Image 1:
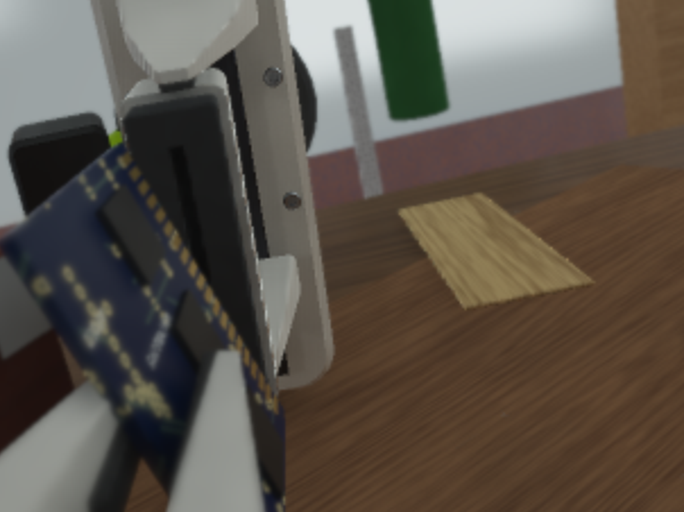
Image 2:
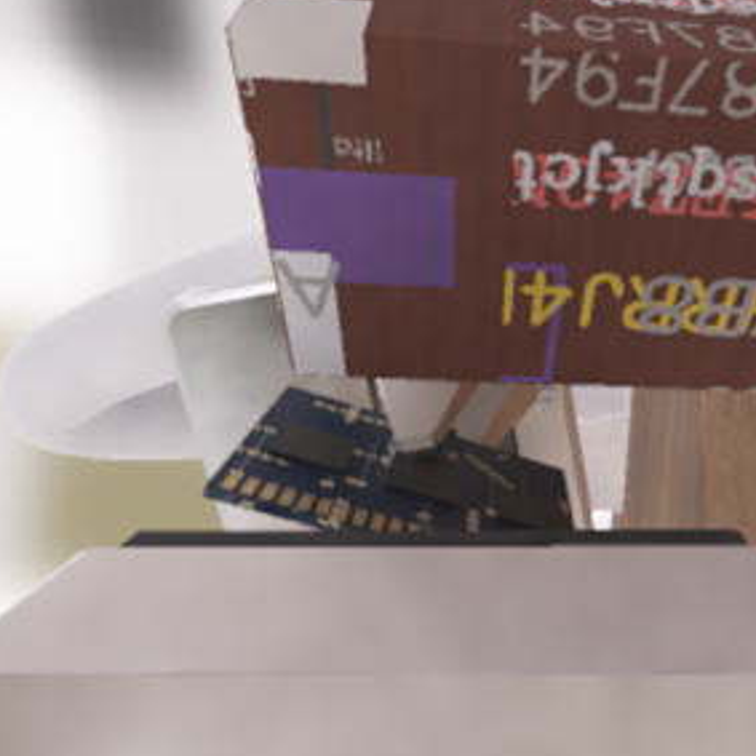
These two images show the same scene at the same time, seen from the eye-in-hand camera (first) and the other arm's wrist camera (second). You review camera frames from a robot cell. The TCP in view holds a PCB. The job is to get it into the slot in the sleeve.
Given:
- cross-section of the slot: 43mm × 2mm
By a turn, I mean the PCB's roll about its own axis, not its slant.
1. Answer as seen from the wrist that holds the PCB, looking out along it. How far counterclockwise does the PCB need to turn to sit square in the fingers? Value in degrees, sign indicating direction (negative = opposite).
-29
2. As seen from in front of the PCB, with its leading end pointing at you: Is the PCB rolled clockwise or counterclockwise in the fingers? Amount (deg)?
29 degrees clockwise
